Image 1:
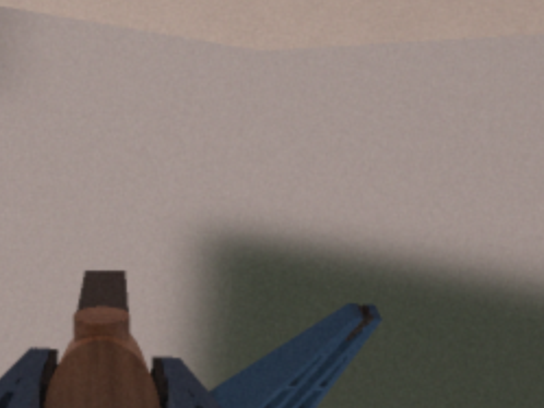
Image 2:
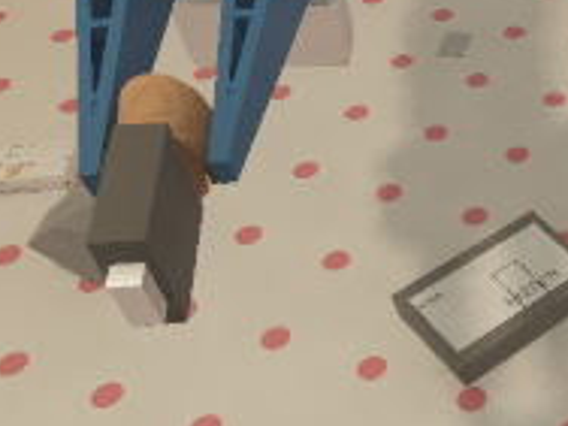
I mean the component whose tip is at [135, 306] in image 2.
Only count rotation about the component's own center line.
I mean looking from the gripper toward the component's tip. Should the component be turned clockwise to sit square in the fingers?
Yes
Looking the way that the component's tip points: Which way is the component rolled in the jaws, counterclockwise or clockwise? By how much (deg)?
4° counterclockwise
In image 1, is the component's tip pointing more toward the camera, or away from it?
Away
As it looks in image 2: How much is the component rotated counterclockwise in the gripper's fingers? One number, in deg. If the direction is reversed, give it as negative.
-4
